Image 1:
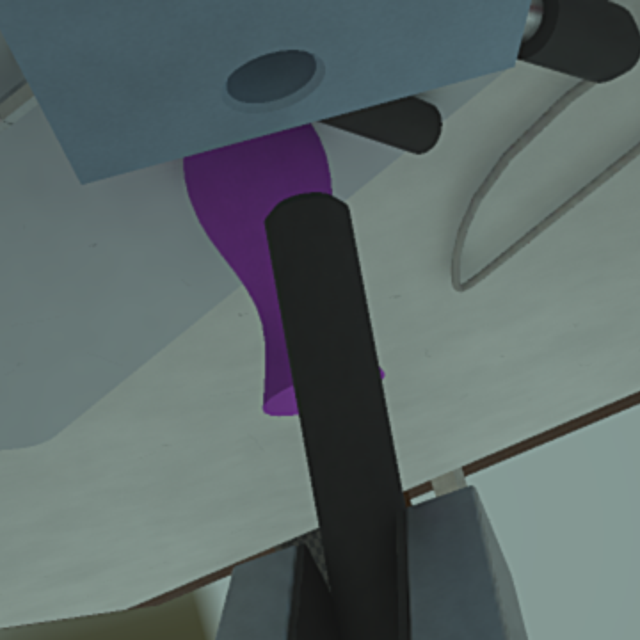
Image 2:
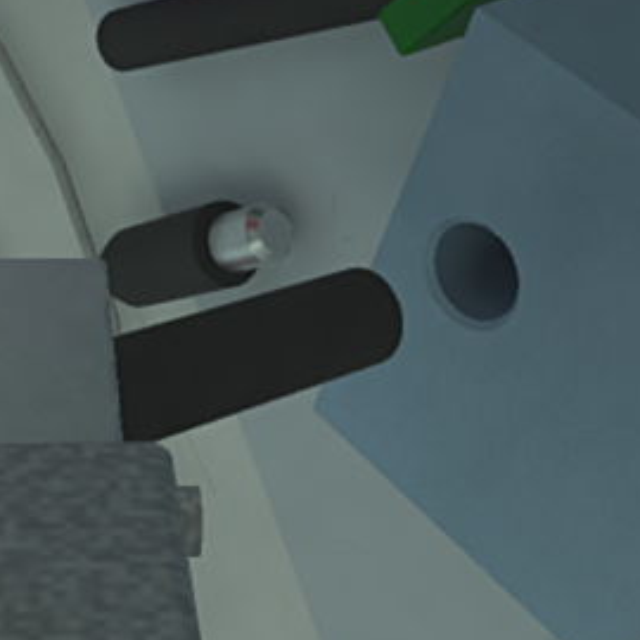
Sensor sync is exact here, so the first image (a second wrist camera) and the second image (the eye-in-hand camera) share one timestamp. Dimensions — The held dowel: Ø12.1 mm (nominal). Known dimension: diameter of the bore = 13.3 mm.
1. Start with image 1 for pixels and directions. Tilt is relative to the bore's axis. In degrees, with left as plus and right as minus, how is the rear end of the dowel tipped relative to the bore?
+6.6°

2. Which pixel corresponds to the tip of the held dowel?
(305, 206)

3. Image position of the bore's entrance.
(273, 83)

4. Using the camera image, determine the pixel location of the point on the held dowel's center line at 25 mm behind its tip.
(336, 378)

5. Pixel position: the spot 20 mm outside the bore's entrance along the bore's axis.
(314, 212)

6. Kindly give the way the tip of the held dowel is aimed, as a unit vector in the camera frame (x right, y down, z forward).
[-0.18, -0.98, 0.11]

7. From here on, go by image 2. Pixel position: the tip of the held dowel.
(371, 313)

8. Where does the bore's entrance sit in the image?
(470, 274)

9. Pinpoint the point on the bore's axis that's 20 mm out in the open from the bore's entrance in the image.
(363, 323)

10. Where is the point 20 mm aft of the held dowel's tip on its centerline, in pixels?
(255, 350)

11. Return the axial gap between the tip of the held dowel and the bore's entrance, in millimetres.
18.7

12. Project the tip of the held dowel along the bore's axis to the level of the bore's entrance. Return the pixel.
(471, 268)

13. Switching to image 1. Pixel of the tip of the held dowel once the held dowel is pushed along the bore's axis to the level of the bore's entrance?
(267, 85)
